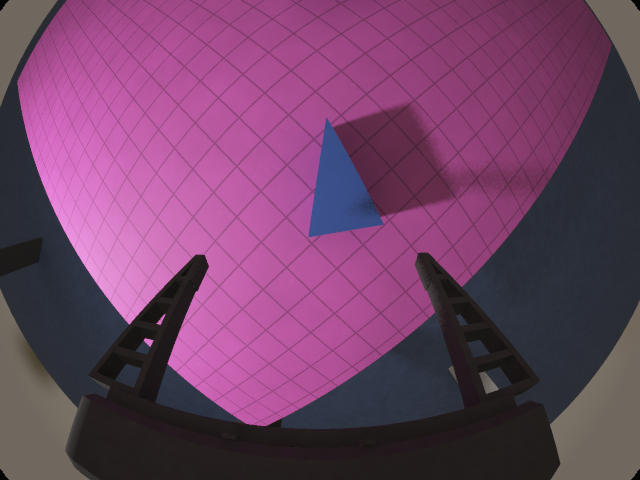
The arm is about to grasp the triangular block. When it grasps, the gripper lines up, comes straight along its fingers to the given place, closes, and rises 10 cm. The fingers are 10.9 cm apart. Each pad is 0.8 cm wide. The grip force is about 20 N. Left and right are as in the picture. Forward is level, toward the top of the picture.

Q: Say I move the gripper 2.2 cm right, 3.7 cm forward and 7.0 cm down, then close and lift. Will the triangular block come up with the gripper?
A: Yes.
